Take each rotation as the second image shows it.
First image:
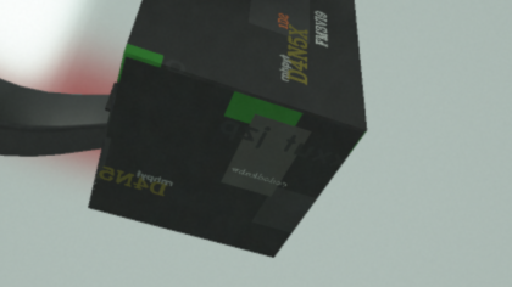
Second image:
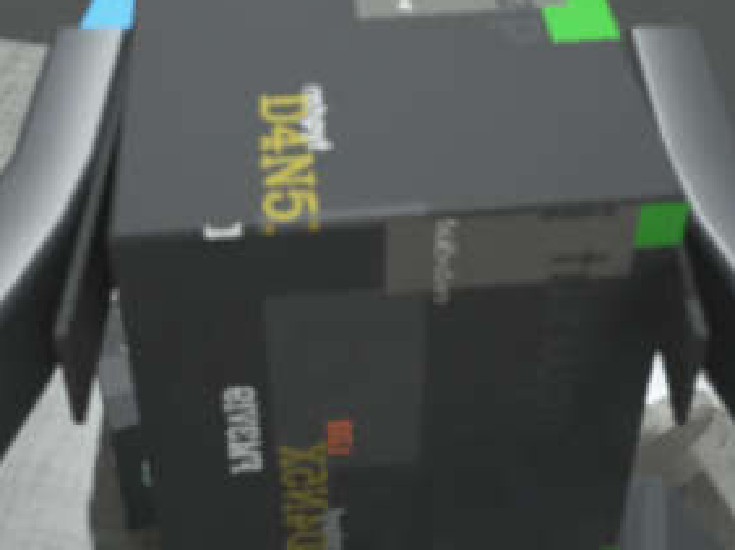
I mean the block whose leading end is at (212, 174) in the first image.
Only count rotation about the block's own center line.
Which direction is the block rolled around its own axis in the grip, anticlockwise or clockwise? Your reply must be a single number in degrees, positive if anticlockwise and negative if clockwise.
5
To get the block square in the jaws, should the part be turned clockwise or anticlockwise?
Clockwise
